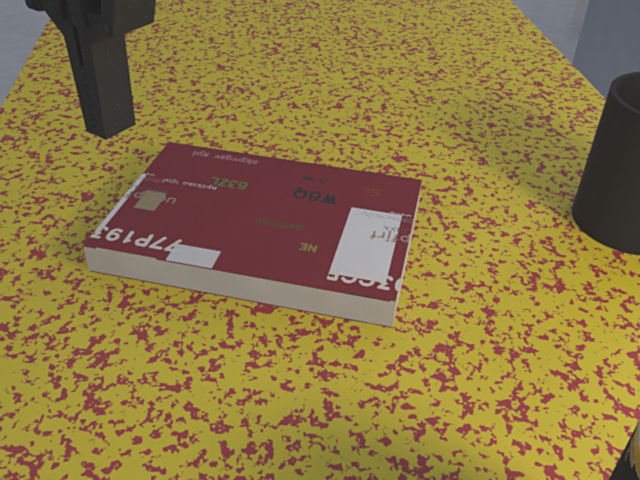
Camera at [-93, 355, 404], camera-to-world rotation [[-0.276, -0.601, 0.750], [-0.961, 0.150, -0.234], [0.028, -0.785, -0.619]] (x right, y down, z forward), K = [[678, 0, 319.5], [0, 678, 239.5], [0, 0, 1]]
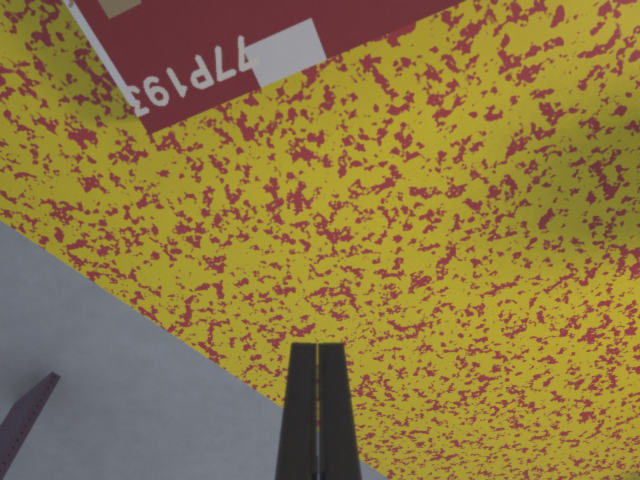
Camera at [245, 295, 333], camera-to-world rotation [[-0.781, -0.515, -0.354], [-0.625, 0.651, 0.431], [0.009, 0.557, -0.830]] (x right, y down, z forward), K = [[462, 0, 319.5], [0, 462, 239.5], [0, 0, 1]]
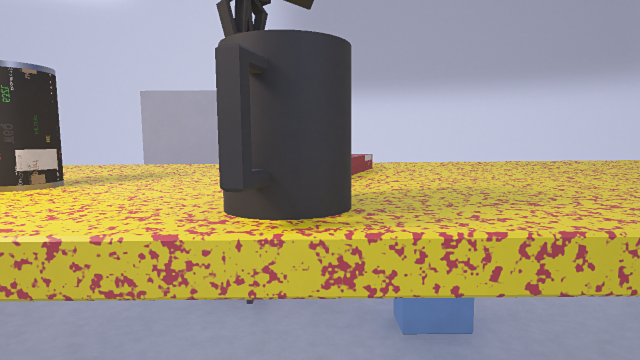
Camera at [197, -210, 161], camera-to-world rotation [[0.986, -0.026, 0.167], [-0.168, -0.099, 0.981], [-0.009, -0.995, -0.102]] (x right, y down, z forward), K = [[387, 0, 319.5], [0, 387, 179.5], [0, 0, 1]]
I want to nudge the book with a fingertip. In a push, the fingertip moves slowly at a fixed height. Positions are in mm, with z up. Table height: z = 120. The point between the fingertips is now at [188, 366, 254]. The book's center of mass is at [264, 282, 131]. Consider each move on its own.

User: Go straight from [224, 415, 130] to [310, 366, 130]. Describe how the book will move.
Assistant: It slides, and turns clockwise by about 25° (seen from above).

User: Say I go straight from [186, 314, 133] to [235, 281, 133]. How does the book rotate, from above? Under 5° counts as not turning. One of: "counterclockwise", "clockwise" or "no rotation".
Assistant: counterclockwise

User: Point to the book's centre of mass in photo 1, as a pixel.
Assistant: [265, 222]

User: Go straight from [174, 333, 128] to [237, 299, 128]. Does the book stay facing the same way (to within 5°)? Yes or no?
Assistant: Yes

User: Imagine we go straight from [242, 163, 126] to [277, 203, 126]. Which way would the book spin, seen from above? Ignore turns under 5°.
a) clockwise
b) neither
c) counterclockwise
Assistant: c
